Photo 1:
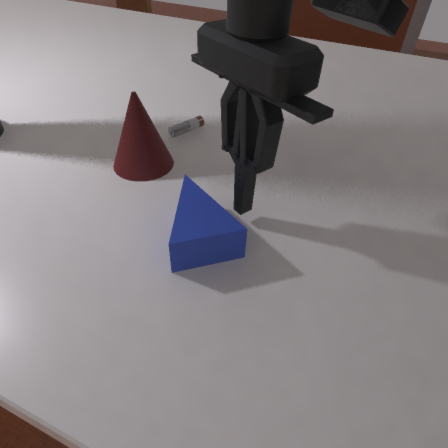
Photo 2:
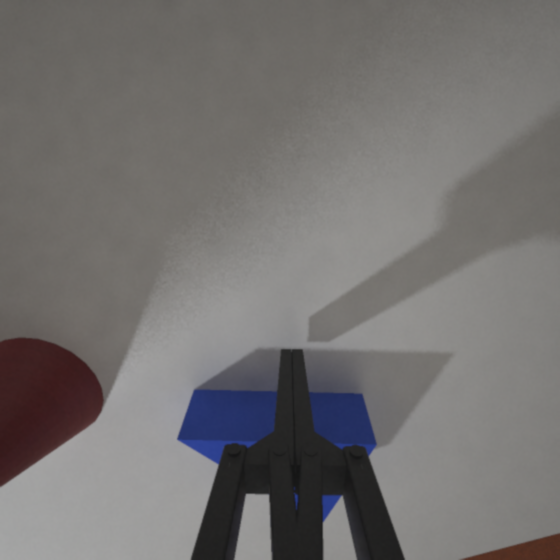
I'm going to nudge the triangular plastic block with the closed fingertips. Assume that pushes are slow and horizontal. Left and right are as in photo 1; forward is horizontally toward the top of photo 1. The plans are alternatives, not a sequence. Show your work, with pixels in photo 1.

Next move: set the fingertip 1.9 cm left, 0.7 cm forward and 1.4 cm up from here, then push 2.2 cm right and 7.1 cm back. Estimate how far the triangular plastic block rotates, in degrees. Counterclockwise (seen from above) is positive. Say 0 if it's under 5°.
Center of mass: (200, 227)
Path: (223, 193) to (250, 247)
Looking along the push, its line passes 3.1 cm left of the center of mass.
Pushing on the left turns it clockwise.
Answer: -12

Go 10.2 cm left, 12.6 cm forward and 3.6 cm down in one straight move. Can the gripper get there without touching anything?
Path of the gripper's tip: (242, 209) to (158, 164)
Height above the table: 1.2 cm to -2.3 cm
After 5.8 cm, a finger hits the table at (202, 193).
Answer: No

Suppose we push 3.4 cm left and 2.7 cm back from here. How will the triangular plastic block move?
Center of mass: (200, 227)
Path: (242, 209) to (206, 227)
Looking along the push, its line passes 0.1 cm right of the center of mass.
That leaves almost no lever to turn it.
Answer: It slides along with almost no turn.
